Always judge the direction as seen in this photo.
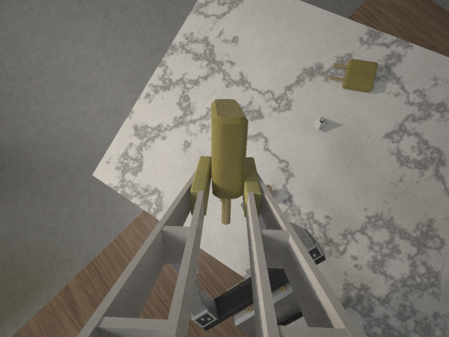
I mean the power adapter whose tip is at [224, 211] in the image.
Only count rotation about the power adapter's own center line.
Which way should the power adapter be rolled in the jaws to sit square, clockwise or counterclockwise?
Clockwise
